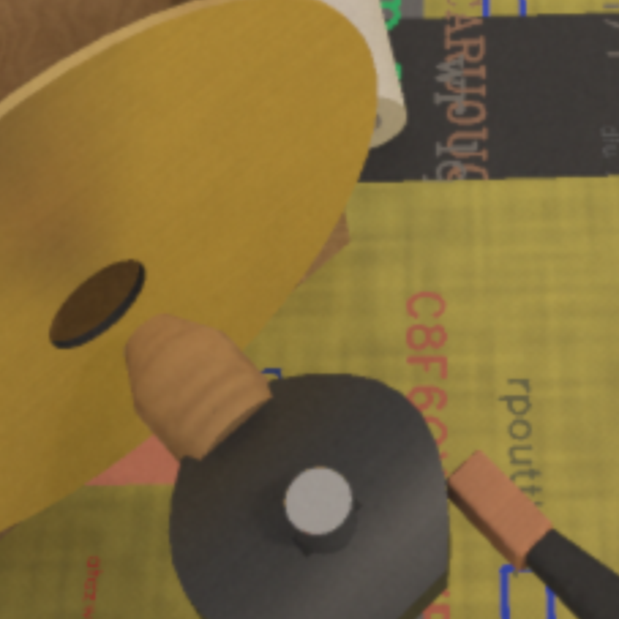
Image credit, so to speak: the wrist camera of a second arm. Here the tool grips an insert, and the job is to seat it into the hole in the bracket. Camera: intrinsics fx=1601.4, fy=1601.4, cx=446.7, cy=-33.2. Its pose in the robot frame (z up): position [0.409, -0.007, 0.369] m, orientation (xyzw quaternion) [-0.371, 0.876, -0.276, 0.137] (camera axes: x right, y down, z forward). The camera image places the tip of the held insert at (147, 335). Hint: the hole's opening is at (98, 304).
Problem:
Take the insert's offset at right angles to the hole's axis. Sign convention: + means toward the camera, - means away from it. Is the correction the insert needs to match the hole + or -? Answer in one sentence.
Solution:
The correction is +.

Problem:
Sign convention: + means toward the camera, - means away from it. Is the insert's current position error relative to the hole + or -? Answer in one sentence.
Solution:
The error is -.

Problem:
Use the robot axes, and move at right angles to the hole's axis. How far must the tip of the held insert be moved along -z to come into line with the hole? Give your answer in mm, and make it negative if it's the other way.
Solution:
-1.5

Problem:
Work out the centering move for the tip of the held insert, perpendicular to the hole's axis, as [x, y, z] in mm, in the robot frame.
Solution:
[0.0, 3.0, 1.5]

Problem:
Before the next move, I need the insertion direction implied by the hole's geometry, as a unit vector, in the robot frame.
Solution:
[1.00, 0.00, 0.00]

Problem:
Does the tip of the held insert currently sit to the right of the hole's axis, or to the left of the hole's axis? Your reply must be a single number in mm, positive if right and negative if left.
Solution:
2.8

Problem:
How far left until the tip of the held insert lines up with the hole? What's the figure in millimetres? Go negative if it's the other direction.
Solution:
2.8

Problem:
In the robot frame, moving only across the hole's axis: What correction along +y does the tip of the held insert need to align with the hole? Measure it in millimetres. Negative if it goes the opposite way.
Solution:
3.0

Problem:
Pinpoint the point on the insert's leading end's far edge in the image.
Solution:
(155, 344)

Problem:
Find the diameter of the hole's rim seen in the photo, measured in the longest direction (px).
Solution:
121 px

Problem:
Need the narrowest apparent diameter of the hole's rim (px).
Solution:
52 px

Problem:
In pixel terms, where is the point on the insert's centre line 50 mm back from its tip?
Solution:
(332, 543)

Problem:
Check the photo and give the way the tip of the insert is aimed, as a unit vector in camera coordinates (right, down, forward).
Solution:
[-0.69, -0.57, 0.44]

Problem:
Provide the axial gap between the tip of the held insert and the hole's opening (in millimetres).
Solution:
10.1 mm

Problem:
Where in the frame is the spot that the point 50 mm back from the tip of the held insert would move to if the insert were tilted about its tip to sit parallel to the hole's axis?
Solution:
(332, 543)

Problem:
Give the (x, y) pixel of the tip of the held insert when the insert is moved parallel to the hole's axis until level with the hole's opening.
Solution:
(113, 297)

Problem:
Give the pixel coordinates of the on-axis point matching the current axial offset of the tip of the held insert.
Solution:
(132, 343)
